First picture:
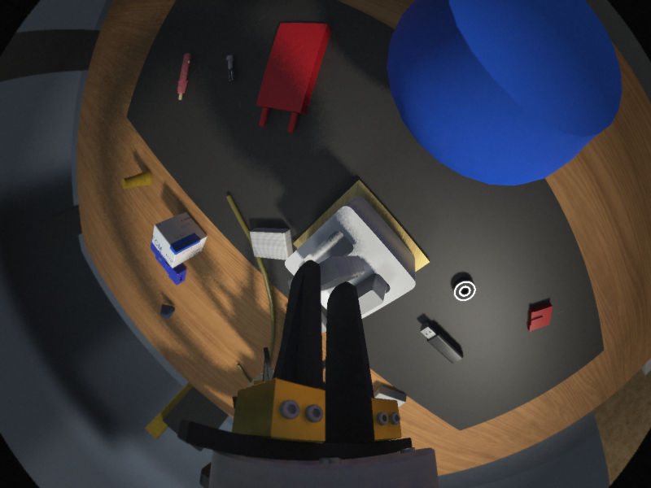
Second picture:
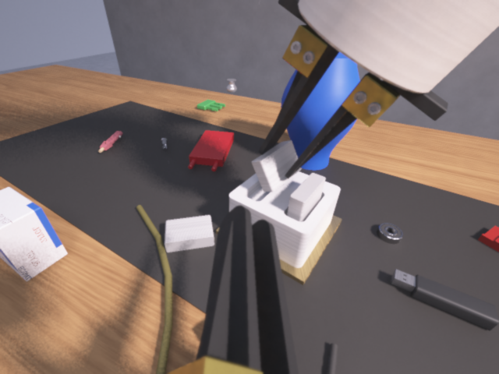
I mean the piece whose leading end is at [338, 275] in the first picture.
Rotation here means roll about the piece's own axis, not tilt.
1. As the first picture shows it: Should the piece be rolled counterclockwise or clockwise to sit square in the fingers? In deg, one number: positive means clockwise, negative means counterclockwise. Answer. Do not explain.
-7
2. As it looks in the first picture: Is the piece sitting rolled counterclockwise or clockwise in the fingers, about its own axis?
Clockwise
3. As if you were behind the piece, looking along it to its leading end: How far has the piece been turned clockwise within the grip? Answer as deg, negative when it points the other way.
7
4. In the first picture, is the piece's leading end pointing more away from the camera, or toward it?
Away
